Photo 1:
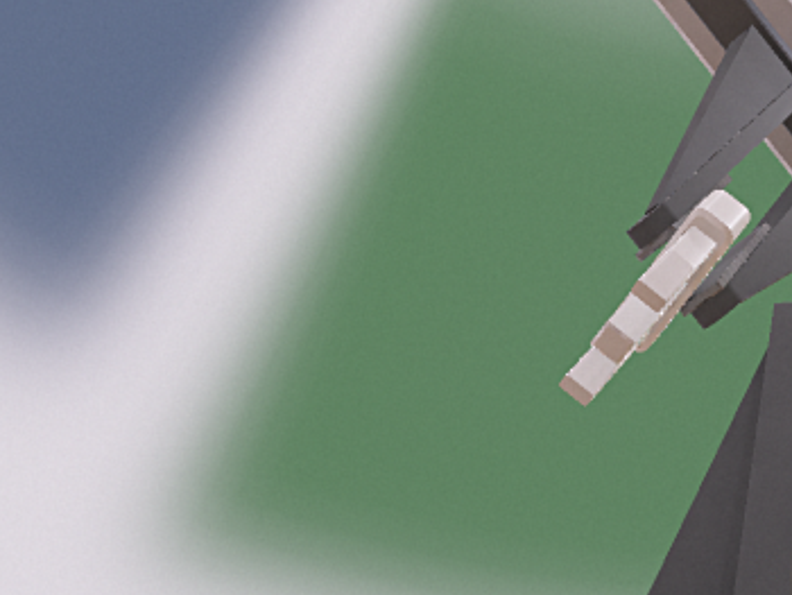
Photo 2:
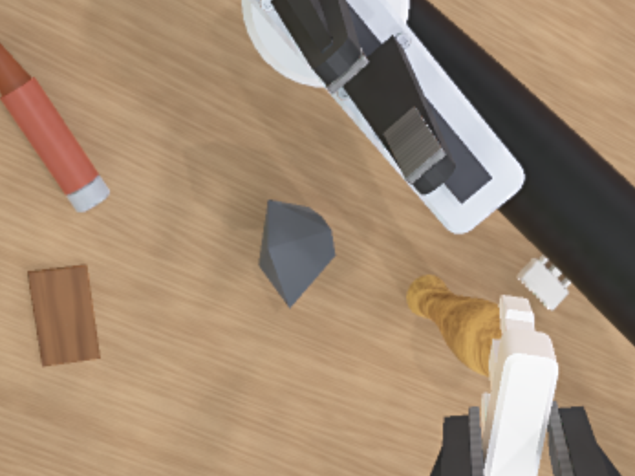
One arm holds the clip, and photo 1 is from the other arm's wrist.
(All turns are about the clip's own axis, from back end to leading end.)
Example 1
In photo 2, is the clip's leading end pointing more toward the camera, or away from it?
away
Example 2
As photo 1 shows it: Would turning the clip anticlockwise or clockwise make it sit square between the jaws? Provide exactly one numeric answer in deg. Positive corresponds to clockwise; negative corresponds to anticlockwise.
14
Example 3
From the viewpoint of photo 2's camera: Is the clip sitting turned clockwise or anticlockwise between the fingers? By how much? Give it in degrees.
14° clockwise
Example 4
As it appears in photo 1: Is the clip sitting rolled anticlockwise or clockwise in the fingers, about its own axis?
anticlockwise
